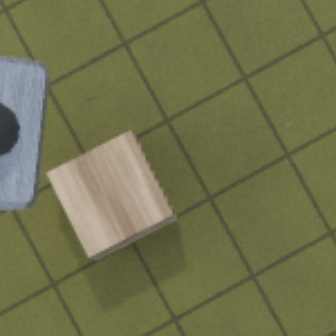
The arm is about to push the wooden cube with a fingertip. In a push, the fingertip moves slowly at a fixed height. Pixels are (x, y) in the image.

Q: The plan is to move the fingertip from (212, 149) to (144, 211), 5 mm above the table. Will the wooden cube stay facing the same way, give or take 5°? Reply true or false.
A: false
